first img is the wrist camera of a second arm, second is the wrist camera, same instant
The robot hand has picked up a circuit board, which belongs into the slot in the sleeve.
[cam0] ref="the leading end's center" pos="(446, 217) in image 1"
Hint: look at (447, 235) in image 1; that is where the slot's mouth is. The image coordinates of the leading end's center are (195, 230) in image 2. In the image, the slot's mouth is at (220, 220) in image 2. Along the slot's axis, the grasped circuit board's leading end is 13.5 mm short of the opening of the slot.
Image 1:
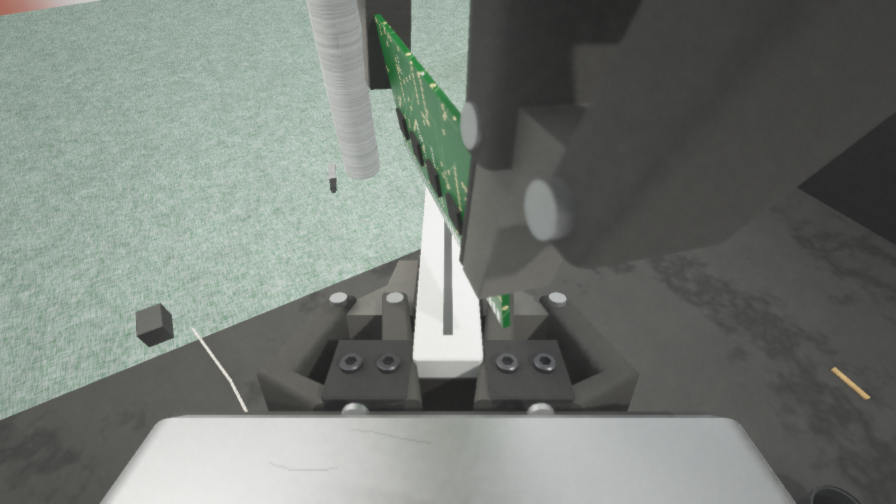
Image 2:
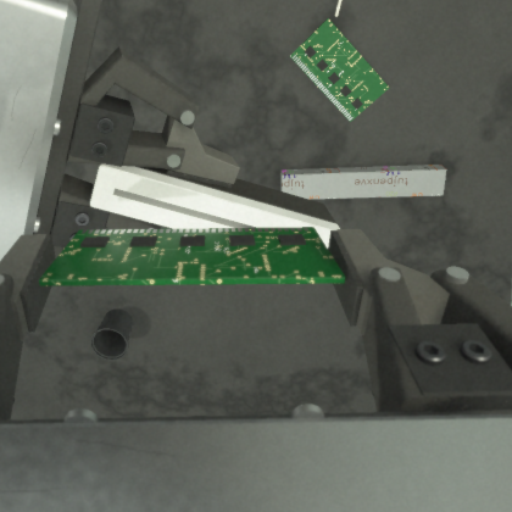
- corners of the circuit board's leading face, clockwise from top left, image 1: (407, 150), (411, 149), (507, 320), (499, 323)
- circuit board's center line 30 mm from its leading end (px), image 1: (426, 109)
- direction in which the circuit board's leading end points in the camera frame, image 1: [0.13, 0.67, 0.73]
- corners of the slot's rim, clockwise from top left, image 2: (116, 188), (318, 244), (315, 250), (115, 195)
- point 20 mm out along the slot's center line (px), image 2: (225, 249)
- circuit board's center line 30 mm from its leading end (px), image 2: (191, 267)
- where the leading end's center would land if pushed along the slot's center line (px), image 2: (194, 212)
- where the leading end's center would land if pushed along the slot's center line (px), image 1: (446, 256)

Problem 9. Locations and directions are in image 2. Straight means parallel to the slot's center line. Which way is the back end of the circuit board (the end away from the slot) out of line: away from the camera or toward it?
Toward it

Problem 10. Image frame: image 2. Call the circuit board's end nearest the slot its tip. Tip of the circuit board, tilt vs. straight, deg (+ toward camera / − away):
-10°

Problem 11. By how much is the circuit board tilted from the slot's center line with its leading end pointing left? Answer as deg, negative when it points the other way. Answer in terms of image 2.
-3

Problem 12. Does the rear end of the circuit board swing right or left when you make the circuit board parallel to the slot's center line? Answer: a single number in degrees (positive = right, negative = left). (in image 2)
3

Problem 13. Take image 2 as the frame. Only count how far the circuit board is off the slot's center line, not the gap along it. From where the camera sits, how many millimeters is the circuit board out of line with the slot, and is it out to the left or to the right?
8 mm, to the left

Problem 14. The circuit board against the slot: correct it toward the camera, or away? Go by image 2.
away

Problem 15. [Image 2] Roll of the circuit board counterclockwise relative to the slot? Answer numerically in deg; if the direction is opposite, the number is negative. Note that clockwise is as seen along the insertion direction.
19

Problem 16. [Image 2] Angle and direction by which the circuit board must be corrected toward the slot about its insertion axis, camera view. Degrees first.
19° clockwise

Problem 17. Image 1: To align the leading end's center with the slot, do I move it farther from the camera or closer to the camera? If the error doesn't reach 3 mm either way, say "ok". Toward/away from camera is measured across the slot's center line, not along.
farther
